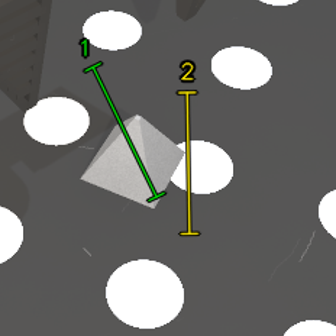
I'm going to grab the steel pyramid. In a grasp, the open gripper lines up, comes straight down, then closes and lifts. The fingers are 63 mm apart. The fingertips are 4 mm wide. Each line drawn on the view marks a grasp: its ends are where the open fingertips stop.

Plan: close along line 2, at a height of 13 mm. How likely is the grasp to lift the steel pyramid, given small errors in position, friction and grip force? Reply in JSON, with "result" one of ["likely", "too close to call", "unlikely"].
{"result": "unlikely"}
